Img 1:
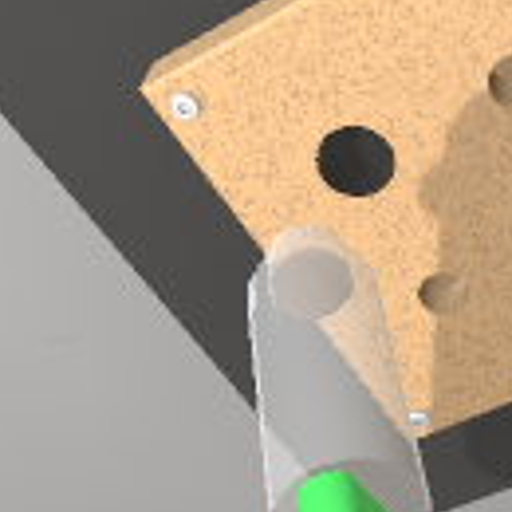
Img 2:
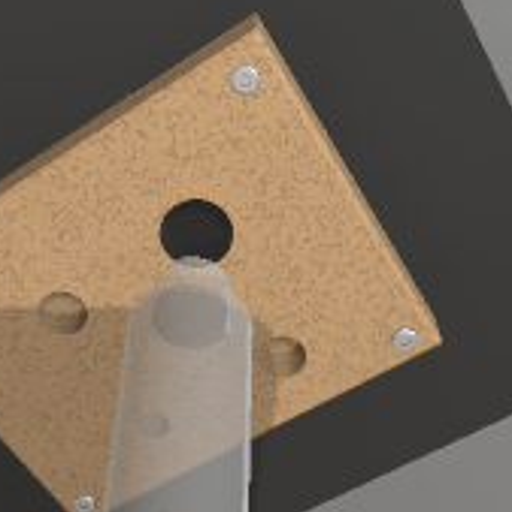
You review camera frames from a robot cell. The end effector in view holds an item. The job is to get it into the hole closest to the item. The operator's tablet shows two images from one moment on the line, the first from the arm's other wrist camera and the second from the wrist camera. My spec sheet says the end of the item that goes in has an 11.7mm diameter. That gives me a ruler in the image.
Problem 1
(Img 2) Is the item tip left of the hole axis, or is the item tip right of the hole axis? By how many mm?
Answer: 0 mm

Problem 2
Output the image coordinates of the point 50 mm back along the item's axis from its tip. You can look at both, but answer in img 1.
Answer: (349, 502)

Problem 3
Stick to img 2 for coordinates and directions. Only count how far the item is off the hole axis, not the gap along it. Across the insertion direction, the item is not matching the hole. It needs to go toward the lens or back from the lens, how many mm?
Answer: Back from the lens, 5 mm.

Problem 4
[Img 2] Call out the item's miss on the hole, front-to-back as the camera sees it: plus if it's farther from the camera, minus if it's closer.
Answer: -5 mm

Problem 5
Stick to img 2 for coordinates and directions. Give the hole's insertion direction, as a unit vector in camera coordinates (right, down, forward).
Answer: [0.03, -0.59, 0.81]

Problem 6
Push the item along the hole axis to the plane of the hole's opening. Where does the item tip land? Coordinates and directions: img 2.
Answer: (199, 210)

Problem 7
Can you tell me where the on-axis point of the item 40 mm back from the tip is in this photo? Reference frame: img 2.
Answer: (178, 484)

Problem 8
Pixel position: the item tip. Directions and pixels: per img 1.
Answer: (306, 255)

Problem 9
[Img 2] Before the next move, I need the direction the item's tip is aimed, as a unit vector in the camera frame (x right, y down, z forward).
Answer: [0.04, -0.76, 0.65]

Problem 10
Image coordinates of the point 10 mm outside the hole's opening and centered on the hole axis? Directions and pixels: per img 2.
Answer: (194, 258)

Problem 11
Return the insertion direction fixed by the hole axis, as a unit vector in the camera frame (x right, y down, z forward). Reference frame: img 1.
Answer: [0.04, -0.64, 0.77]

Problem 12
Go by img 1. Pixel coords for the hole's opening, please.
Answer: (355, 162)

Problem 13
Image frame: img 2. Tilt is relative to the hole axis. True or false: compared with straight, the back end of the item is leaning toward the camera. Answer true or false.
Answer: false

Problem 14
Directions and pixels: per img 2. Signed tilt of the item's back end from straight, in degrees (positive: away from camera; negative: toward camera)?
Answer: +12.9°

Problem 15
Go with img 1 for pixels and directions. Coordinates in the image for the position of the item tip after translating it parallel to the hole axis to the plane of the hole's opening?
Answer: (328, 157)

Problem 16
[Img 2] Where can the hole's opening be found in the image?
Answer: (196, 234)

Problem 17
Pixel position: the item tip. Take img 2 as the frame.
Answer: (193, 286)
